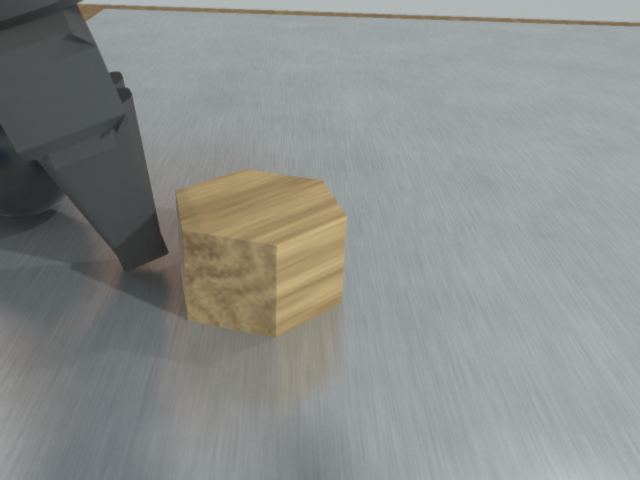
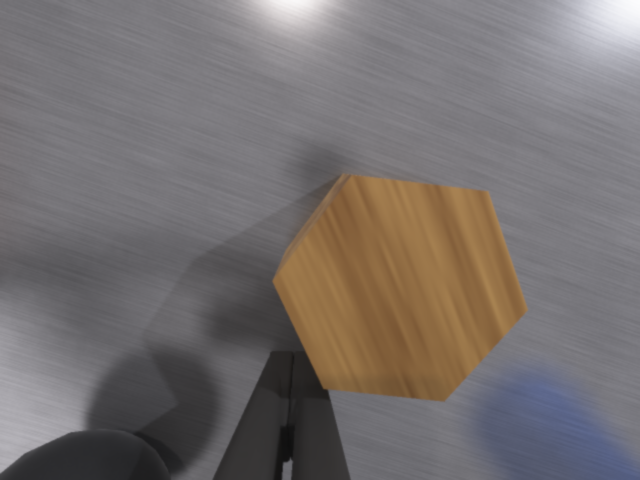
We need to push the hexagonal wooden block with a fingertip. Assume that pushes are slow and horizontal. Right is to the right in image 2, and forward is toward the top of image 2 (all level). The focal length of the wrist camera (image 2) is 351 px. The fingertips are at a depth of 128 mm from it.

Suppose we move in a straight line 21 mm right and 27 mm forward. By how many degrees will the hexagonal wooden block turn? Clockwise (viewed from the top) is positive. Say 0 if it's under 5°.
0
